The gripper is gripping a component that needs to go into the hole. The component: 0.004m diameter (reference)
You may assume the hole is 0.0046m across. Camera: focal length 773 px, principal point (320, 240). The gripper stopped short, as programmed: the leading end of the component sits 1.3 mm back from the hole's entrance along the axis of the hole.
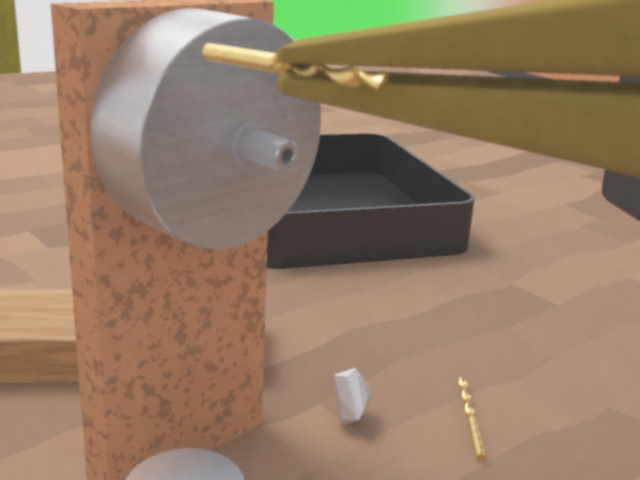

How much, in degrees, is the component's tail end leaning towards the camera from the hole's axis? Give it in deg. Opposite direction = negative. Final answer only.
0
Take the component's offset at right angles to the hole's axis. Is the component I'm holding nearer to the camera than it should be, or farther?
It's nearer than it should be.
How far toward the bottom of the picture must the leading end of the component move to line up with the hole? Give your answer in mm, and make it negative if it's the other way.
19.3
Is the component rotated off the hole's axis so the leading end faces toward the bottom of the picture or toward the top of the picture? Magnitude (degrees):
down, 2°
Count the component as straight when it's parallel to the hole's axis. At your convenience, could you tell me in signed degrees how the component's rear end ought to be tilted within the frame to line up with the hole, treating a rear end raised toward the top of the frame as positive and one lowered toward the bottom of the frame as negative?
-2°
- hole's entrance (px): (287, 156)
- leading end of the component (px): (208, 52)
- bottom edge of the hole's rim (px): (285, 164)
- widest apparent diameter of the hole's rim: 17 px
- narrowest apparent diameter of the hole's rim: 11 px
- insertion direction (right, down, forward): [-0.71, -0.30, 0.63]
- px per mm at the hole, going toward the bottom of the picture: 3.7
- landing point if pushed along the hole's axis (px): (204, 51)
